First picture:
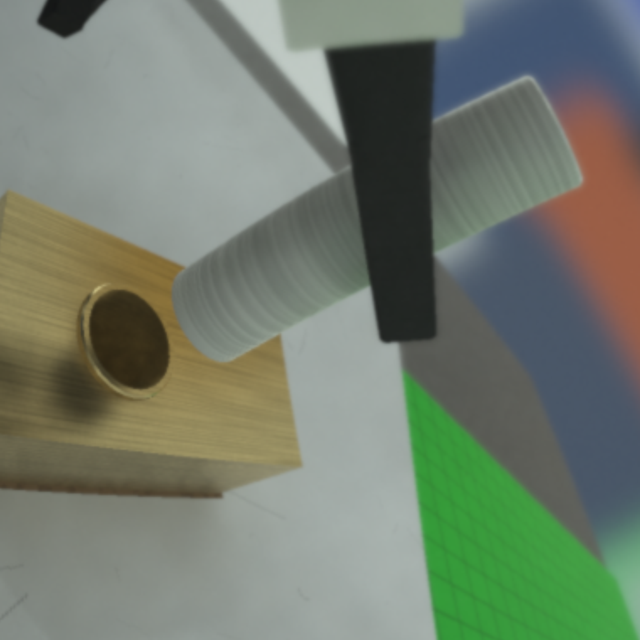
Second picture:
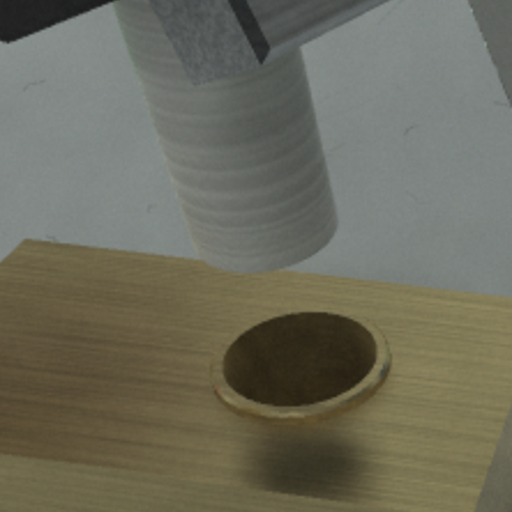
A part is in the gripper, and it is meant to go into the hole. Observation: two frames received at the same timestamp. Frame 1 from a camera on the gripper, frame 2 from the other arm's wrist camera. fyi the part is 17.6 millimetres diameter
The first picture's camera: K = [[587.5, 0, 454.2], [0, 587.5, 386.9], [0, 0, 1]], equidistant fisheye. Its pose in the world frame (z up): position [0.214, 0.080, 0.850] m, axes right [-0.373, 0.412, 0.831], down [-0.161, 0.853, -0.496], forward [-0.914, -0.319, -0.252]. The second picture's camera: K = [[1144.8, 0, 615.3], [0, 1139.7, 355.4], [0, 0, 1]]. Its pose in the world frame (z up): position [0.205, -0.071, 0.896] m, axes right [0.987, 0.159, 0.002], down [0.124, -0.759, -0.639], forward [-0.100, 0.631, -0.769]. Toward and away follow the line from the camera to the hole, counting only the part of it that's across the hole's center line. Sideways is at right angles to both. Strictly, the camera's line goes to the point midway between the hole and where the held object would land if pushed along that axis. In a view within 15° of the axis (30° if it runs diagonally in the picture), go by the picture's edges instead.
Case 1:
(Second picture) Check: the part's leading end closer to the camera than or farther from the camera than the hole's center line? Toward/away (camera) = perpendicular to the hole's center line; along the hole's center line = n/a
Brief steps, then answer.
The second picture: leading end at [265, 228], hole at [300, 356]
The first picture: leading end at [208, 314], hole at [131, 338]
Let g be the gap along the axis, d the offset away from the second picture's camera, and s the offset to the right in the second picture
s ≈ -1.4 mm
In the second picture it looks 16.3 mm out along the axis: 0.79 g + 0.61 d = 16.3
In the first picture it looks 3.3 mm across the axis (down is positive): 0.99 d - 0.16 s = 3.3
Solving: g = 18.2 mm, d = 3.1 mm
So: Farther
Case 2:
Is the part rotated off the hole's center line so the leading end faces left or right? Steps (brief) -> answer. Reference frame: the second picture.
Leading end at [265, 228]
10 mm back along its center line: [247, 159]
If it were straight, that would be at [252, 156]
The difference has a component of 6.0 px left
At about 8.89 px/mm, that's 6.0 / 8.89 = 0.7 mm
Its back end leans asin(0.7 / 10) = 4° that way, so its leading end points right
So: Right
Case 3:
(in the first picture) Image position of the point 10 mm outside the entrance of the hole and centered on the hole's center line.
[164, 317]
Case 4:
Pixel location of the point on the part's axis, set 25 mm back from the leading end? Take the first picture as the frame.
[327, 244]
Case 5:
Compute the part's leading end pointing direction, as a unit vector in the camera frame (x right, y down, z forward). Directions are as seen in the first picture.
[-0.89, 0.38, 0.26]
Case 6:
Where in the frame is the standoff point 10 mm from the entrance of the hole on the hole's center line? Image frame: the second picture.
[289, 295]
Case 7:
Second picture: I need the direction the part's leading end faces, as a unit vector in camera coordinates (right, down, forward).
[0.01, 0.73, 0.68]
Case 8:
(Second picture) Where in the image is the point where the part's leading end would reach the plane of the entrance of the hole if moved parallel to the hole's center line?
[287, 344]
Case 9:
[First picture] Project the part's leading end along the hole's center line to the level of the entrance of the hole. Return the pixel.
[142, 351]
